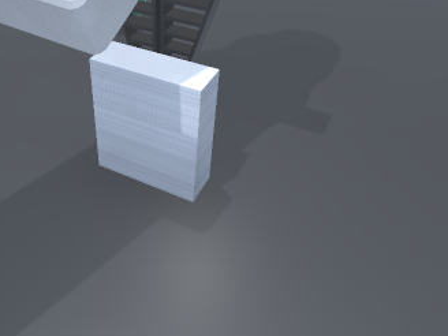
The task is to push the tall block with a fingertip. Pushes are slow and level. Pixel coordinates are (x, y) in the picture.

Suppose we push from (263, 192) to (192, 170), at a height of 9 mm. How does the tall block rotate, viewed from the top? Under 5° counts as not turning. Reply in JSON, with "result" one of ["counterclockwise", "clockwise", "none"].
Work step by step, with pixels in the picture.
In the picture, it goes mostly left.
The center of mass is at (153, 122). Projected to the push's height, it's at (153, 158).
The push's line passes through the center of mass.
Pushing left, through the center of mass, slides it with almost no turn.
Answer: {"result": "none"}
